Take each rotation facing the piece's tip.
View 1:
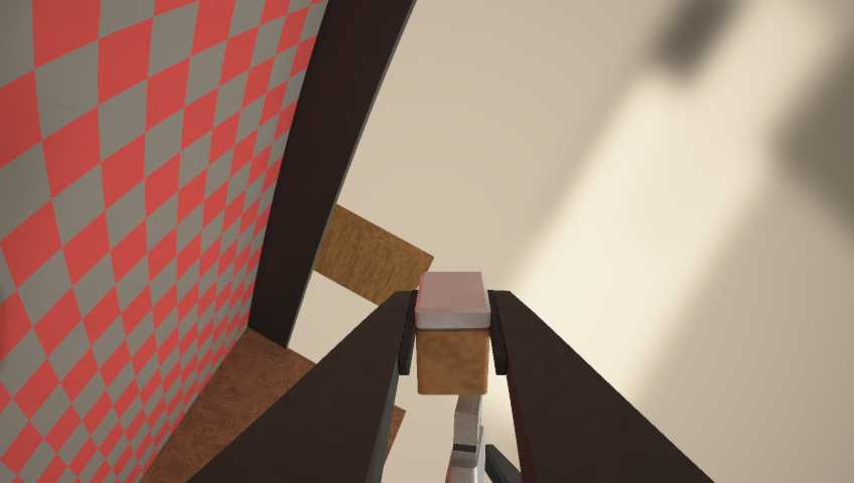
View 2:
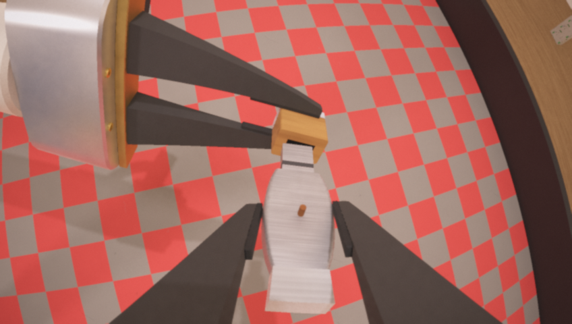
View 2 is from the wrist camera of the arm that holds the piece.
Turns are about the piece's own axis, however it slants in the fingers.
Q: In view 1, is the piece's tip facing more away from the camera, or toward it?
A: toward
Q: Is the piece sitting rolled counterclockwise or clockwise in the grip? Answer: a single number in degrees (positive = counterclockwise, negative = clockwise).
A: 12
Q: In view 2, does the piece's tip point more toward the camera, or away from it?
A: away
